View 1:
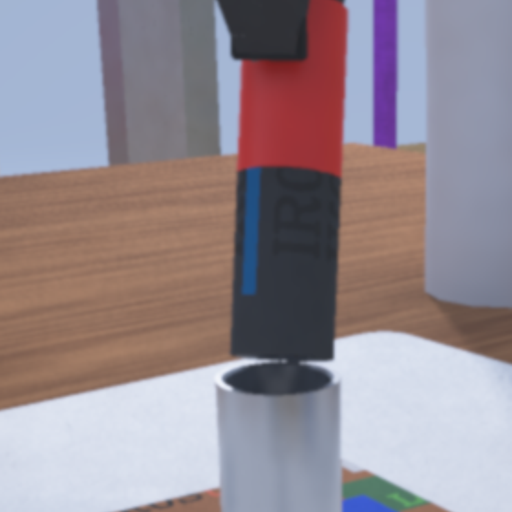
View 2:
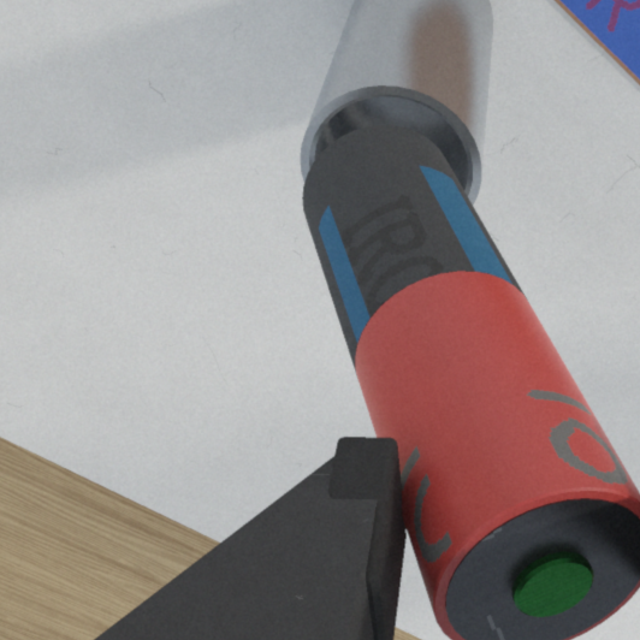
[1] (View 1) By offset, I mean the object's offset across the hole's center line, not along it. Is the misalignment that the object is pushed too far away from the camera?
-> No
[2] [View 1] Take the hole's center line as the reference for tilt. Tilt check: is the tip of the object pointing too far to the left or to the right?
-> left
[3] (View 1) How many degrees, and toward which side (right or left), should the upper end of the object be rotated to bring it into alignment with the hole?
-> 4° to the left
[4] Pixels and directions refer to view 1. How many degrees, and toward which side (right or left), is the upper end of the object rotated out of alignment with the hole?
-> 4° to the right
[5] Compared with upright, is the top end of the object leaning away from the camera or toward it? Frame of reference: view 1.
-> away
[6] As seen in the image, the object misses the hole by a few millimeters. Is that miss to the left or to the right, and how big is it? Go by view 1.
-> To the right, 1 mm
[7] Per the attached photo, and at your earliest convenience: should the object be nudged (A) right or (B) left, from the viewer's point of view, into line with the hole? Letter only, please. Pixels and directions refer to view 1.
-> B
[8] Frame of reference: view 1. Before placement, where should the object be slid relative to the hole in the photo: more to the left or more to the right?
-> It should be slid more to the left.
